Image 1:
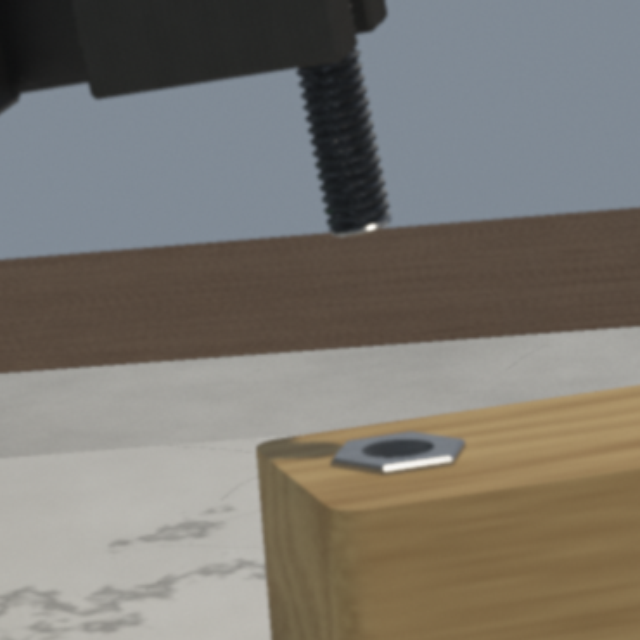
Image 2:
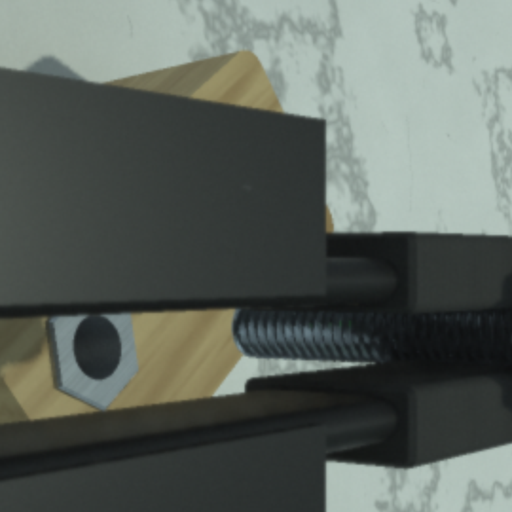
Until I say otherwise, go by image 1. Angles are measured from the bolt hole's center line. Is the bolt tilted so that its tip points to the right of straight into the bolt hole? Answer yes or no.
yes
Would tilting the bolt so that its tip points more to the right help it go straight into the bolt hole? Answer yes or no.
no
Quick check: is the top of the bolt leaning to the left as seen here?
Yes.
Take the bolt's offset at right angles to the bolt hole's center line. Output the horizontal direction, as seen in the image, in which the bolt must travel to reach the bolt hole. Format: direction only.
right
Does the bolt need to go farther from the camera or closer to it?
Closer to the camera, by 1.0 mm.
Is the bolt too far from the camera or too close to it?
Too far from the camera, by 1.0 mm.
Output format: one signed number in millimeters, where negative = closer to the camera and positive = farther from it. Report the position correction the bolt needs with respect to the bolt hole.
-1.0
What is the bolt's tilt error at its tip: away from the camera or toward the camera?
The tip is off by 5.1° away from the camera.
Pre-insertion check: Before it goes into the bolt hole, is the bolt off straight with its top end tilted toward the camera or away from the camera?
Its top end is tilted 5.1° toward the camera.
